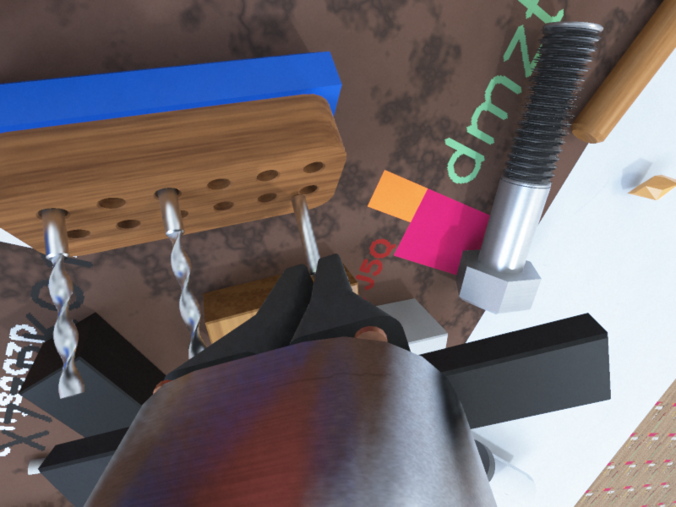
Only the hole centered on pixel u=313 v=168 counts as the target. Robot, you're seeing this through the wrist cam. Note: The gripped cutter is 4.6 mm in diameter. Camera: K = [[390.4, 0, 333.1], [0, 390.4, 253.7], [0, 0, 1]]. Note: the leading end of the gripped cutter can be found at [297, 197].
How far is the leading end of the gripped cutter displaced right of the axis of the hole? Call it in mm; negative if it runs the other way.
-7.0
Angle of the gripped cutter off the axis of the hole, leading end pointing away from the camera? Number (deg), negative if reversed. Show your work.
If it were straight, the gripped cutter would be seen about 65° from end-on
It's seen about 65° from end-on
Its tail end leans 65 - 65 = 0°
Answer: 0
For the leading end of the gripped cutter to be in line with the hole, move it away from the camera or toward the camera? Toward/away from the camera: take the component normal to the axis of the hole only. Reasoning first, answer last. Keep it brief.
Leading end at [297, 197], hole at [313, 168]
Gap along the axis ≈ 1.1 mm
Pushed straight in, it lands at [297, 193]
Its miss has a component of 19.2 px away from the camera
Scale that way ≈ 1.53 px/mm
Offset = 19.2 / 1.53 = 12.5 mm
Answer: toward
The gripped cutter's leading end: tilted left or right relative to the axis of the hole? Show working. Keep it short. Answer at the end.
Leading end at [297, 197]
20 mm back along its center line: [312, 256]
If it were straight, that would be at [315, 255]
The difference has a component of 3.0 px left
At about 3.32 px/mm, that's 3.0 / 3.32 = 0.9 mm
Its tail end leans asin(0.9 / 20) = 3° that way, so its leading end points right
Answer: right
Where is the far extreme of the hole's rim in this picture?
[314, 173]
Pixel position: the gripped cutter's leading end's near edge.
[297, 194]
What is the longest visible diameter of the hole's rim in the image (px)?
21 px
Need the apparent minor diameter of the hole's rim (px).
10 px
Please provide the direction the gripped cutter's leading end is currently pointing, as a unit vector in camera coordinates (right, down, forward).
[-0.24, -0.93, 0.28]
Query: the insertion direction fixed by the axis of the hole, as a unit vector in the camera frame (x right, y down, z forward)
[-0.29, -0.92, 0.27]
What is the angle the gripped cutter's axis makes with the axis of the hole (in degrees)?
3°
